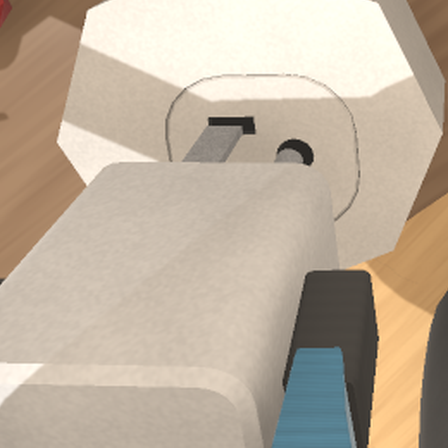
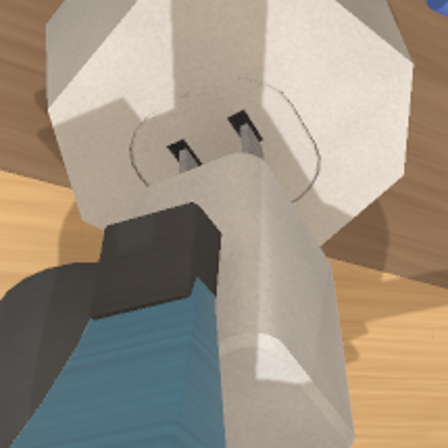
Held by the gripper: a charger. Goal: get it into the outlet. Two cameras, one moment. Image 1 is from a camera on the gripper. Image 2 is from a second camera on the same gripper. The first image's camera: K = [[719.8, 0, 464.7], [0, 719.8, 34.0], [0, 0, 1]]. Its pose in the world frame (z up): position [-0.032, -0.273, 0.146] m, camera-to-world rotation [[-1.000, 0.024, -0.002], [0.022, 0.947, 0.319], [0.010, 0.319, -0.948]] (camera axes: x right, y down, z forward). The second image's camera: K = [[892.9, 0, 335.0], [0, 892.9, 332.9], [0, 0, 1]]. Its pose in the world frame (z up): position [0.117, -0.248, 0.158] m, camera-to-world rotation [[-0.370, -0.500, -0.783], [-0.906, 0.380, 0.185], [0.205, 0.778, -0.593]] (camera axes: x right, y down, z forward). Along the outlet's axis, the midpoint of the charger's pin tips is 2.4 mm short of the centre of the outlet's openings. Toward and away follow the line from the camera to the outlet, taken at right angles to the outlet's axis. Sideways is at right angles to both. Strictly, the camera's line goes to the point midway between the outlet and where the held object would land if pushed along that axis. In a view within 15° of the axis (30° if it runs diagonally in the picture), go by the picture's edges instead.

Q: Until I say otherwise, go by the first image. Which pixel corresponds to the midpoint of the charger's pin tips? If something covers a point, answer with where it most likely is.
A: [258, 158]

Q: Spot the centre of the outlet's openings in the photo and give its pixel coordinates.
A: [263, 156]

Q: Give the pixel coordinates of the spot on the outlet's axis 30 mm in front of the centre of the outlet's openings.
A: [211, 254]

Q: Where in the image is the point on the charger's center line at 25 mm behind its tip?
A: [208, 251]

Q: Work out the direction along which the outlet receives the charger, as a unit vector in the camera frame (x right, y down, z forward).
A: [-0.01, -0.32, 0.95]

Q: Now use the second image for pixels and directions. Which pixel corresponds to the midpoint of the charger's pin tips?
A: [233, 166]

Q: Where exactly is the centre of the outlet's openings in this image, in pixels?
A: [228, 161]

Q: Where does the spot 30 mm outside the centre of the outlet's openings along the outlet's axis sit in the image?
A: [251, 276]

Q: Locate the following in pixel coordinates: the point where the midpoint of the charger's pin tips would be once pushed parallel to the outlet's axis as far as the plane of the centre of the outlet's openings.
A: [232, 158]

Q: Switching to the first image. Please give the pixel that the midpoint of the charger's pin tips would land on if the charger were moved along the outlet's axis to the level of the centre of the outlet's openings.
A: [262, 152]

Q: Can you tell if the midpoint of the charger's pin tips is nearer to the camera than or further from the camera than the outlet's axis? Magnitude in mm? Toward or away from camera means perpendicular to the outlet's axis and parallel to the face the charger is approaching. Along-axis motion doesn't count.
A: 1 mm nearer

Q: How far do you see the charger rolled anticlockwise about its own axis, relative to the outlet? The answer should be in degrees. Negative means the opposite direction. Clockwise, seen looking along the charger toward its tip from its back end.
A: 0

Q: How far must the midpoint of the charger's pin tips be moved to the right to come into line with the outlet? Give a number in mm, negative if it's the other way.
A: +1

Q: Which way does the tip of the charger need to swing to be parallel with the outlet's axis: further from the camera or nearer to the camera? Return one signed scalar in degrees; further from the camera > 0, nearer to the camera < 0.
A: +6

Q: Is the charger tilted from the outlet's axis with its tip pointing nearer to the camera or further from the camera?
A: Nearer

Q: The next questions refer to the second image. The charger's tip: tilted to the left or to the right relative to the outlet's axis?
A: Right

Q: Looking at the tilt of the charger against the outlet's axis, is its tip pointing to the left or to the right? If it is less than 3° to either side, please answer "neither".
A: Right
